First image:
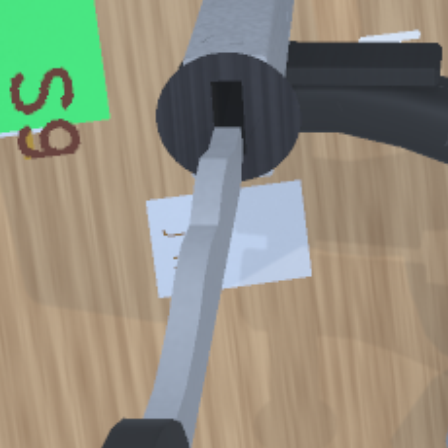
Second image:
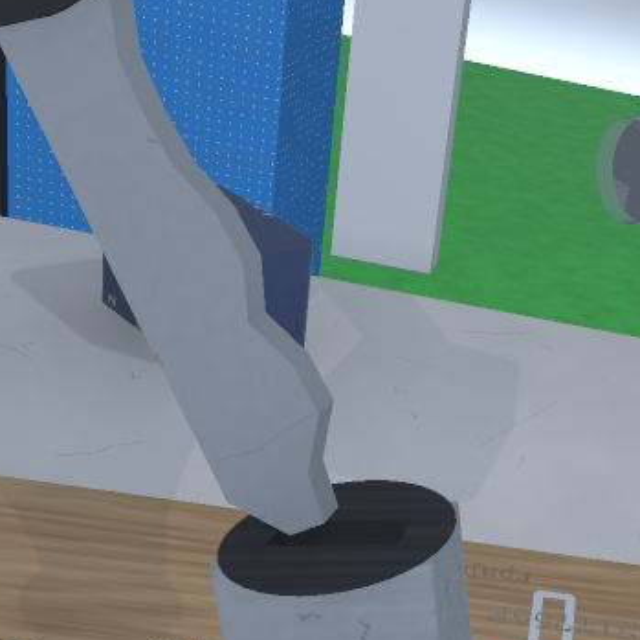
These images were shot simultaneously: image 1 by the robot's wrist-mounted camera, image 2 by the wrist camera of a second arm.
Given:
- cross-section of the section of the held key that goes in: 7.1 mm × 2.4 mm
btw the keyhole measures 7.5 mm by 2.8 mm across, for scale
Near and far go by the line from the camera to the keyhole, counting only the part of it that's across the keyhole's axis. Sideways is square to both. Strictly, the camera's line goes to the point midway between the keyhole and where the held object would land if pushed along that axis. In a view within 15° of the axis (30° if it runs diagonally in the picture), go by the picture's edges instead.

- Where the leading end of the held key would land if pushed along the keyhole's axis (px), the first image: (229, 131)
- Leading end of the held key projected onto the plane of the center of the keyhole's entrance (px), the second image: (316, 533)
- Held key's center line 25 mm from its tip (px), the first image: (177, 380)
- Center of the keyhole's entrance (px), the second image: (340, 533)
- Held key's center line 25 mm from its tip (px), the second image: (114, 103)
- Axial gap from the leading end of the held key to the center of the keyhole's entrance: 1 mm
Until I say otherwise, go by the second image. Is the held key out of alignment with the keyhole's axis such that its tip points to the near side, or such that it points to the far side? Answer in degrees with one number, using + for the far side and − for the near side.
-12.1
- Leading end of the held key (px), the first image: (228, 136)
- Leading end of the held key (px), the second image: (314, 520)
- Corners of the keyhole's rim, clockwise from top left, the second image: (283, 522), (411, 520), (398, 544), (265, 546)
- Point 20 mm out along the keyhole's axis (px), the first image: (204, 235)
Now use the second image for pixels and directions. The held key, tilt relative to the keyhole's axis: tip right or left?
Right
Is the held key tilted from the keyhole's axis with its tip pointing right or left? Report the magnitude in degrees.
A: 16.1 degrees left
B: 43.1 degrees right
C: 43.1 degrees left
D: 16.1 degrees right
D
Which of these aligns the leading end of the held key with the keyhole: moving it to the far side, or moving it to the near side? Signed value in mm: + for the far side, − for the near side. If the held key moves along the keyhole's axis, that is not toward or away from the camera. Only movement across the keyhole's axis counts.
-1
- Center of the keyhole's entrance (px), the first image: (228, 118)
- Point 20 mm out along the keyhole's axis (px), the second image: (293, 189)
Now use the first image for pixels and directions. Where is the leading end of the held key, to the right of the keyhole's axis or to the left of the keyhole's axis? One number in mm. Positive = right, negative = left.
0
